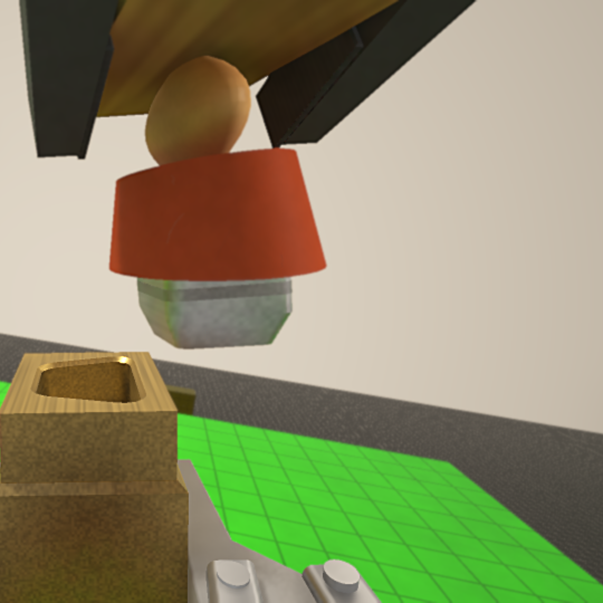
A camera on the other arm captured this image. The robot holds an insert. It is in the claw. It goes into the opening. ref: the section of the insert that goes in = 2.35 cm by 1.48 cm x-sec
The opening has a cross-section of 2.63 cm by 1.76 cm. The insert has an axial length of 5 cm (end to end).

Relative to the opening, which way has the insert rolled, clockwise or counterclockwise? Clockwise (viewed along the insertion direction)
Counterclockwise

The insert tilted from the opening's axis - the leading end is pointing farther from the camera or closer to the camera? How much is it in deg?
Closer, 0.1°

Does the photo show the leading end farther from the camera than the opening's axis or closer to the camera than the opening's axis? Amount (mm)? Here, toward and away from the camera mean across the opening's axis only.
Closer, 18.8 mm

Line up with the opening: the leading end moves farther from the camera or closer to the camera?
Farther

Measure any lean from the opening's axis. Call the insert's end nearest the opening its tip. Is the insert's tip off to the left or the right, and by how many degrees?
The right, 4.4°

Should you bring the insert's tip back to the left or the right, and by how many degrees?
The left, 4.4°

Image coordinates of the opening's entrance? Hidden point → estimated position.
(86, 376)

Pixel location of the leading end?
(203, 335)

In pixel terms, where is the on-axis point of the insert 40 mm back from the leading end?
(184, 34)

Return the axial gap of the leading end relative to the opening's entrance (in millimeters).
12.1 mm

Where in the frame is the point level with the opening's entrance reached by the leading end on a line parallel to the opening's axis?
(202, 417)
